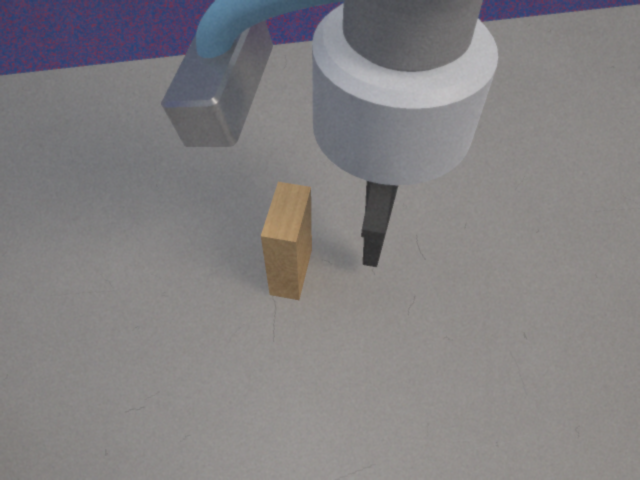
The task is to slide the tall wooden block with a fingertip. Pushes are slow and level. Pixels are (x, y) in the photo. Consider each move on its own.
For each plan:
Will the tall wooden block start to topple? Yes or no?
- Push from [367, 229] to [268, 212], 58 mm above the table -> Yes
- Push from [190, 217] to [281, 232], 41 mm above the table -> Yes
